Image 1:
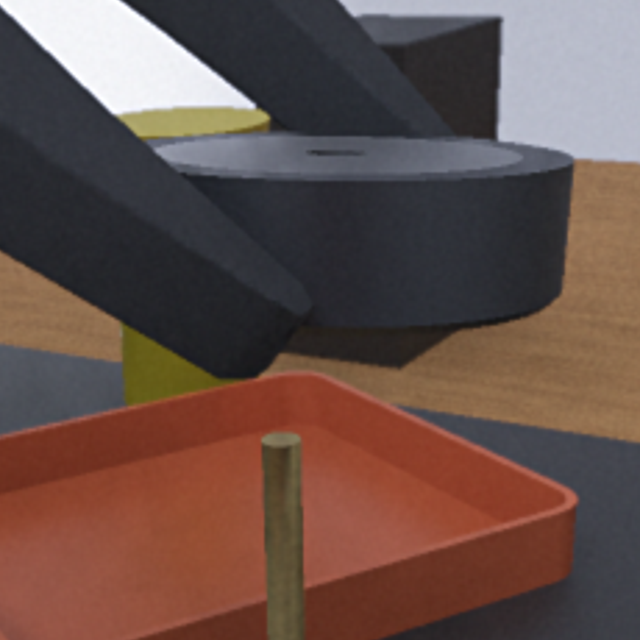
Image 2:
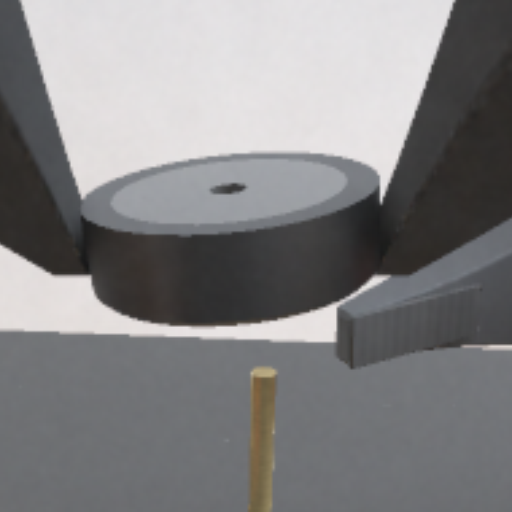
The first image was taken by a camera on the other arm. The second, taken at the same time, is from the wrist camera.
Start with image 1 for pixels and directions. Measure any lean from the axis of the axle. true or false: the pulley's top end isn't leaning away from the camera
false
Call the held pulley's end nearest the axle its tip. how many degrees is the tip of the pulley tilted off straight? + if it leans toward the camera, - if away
+5°
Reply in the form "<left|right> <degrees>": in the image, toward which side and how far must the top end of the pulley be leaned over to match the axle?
left 3
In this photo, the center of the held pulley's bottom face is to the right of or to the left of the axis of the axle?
Right
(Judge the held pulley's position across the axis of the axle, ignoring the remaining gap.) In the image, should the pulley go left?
Yes
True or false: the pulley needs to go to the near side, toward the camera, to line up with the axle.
True
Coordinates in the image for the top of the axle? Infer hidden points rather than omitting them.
(281, 439)
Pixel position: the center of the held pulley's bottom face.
(331, 289)
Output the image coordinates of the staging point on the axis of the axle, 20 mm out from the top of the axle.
(274, 203)
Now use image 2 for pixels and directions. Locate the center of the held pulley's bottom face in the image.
(235, 275)
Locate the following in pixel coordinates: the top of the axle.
(263, 372)
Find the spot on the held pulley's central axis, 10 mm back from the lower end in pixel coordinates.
(228, 196)
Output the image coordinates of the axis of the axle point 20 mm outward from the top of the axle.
(268, 222)
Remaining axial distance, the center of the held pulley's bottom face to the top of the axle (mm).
12.3 mm
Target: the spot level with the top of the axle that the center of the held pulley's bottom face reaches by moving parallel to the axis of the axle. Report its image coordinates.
(234, 362)
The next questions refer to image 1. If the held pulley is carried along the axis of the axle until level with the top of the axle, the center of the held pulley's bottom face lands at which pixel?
(332, 428)
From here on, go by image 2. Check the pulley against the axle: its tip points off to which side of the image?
Right
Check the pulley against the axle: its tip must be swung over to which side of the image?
Left
